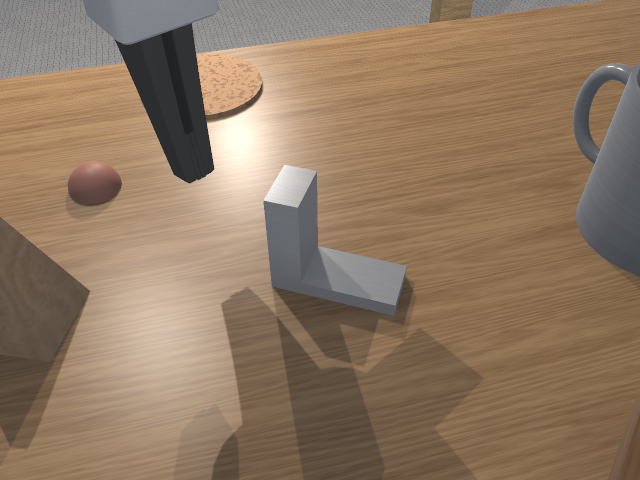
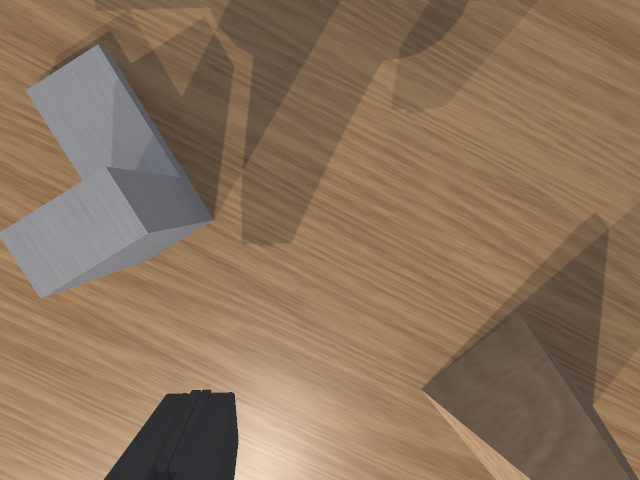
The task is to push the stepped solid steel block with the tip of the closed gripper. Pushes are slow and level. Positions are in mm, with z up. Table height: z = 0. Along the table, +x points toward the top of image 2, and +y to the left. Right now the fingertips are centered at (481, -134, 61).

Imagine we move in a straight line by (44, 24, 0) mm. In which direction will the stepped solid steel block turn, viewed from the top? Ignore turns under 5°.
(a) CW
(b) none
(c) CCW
b

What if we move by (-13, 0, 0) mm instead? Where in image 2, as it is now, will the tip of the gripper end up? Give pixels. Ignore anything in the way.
(205, 461)
